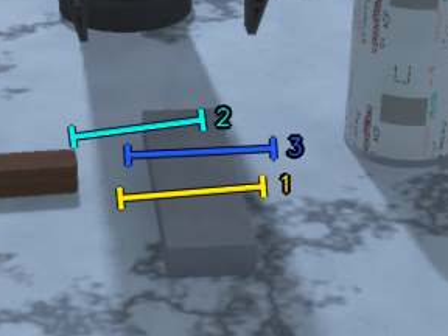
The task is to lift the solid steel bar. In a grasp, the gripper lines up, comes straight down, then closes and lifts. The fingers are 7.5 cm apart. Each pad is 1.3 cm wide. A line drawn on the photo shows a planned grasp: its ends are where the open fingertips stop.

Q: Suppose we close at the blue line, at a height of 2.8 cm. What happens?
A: The fingers miss it, and close on air.
